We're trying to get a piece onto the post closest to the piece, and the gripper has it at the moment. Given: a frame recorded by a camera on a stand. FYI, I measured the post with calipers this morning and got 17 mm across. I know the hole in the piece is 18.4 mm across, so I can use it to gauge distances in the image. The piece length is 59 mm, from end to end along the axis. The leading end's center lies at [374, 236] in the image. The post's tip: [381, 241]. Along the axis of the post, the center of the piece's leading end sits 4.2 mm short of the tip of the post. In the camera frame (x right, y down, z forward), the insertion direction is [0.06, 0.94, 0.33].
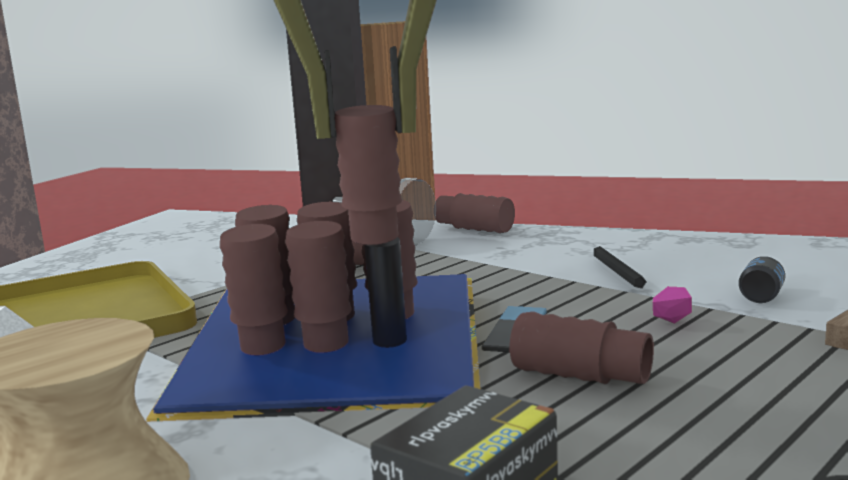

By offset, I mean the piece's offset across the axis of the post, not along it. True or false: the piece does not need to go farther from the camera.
False
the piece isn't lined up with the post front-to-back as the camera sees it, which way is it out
forward, toward the camera
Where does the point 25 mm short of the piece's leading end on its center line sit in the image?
[370, 184]
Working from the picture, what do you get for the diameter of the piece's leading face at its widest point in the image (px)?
48
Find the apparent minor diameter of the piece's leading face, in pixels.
16
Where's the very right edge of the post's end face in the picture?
[399, 239]
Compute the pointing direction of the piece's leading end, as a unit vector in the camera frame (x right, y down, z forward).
[0.06, 0.94, 0.33]
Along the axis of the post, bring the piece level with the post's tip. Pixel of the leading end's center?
[375, 245]
